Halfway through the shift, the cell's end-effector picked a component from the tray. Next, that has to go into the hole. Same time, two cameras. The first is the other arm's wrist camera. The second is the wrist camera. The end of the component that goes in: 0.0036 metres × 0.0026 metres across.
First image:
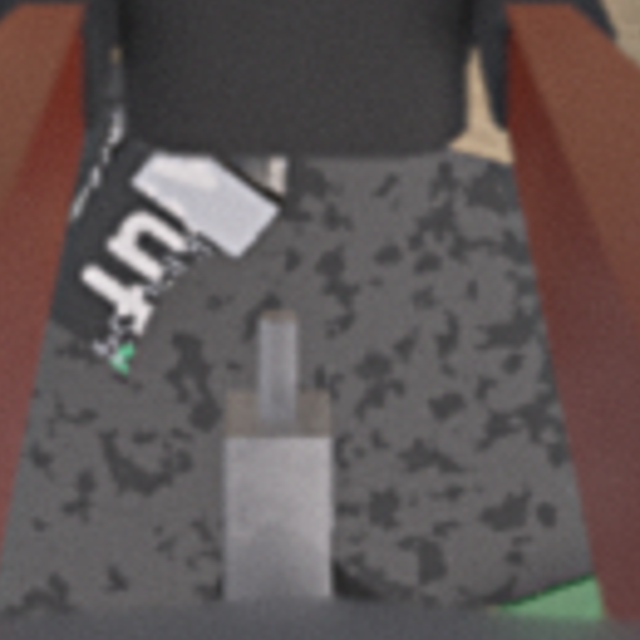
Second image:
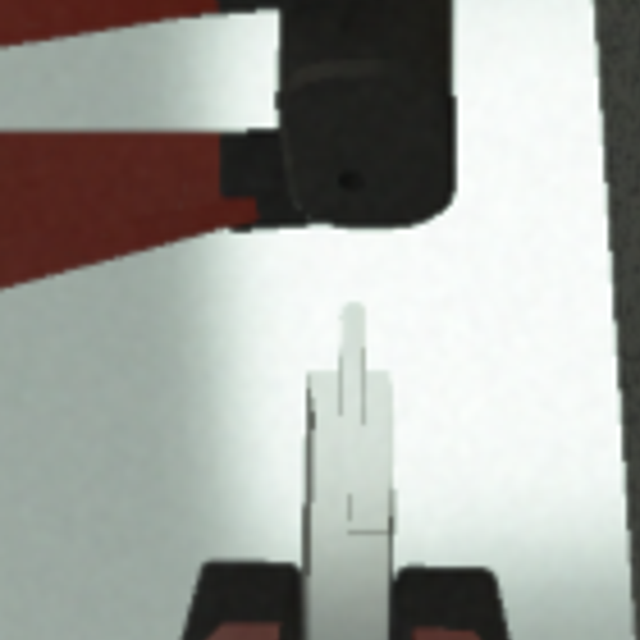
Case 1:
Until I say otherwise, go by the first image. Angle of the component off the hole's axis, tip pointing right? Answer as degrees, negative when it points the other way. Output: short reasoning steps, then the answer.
Tip at (278, 316)
20 mm back along its center line: (278, 518)
If it were straight, that would be at (279, 519)
The difference has a component of 0.8 px left
At about 10.84 px/mm, that's 0.8 / 10.84 = 0.1 mm
Its rear end leans asin(0.1 / 20) = 0° that way
=> 0

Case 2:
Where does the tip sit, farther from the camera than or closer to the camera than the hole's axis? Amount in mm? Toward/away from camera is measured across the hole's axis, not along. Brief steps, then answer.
The first image: tip at (278, 316), hole at (246, 132)
The second image: tip at (353, 309), hole at (352, 181)
Let g be the gap along the axis, d the offset away from the first image's camera, and s the offset to the right in the first image
s ≈ 2.8 mm
In the first image it looks 16.4 mm out along the axis: 0.93 g - 0.36 d = 16.4
In the second image it looks 0.4 mm across the axis (right is positive): 1.0 d - 0.05 s = 0.4
Solving: g = 17.8 mm, d = 0.5 mm
=> farther, 0.5 mm
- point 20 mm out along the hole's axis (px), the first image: (247, 343)
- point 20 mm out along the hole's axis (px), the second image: (348, 341)
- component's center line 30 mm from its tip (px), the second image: (348, 584)
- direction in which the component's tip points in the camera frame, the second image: [0.03, -0.89, 0.46]
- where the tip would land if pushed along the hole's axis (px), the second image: (356, 166)
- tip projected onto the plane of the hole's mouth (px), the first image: (278, 129)

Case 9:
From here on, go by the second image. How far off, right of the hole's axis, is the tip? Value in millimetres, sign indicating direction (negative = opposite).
0.4

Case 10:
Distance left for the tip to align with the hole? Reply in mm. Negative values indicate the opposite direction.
0.4
